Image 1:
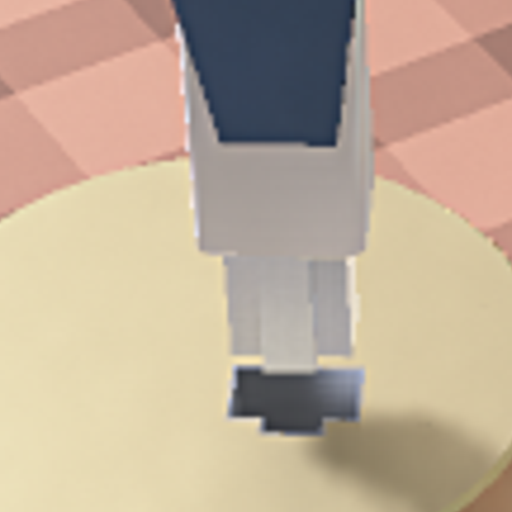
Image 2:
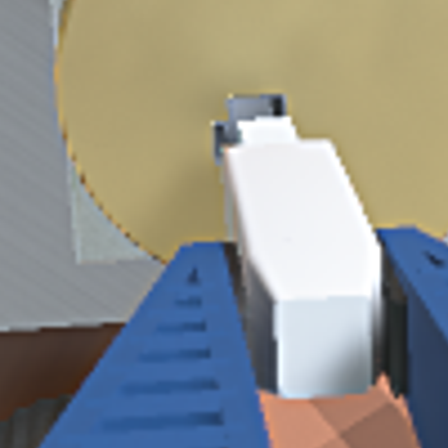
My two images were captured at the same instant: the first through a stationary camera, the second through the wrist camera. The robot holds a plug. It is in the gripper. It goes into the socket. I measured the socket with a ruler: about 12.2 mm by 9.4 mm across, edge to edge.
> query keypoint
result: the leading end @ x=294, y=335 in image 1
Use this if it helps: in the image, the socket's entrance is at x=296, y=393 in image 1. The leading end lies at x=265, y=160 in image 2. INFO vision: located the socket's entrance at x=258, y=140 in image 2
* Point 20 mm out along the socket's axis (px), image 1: x=287, y=233
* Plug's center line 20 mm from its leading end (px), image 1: x=283, y=173
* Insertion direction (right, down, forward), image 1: [-0.02, 0.78, 0.63]
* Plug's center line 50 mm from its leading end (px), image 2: x=322, y=344
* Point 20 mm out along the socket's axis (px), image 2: x=275, y=196
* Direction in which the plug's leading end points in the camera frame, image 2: [0.02, -0.33, 0.94]
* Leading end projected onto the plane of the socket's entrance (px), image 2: x=259, y=141
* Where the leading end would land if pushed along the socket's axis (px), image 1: x=298, y=391
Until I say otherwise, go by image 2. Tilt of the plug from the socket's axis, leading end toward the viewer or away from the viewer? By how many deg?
Away, 0.6 degrees
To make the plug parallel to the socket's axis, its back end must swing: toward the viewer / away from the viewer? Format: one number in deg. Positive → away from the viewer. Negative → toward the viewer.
0.6
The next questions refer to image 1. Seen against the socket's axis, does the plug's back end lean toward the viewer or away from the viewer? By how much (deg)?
Toward, 0.1 degrees
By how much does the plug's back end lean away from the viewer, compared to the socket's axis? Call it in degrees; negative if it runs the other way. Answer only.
-0.1
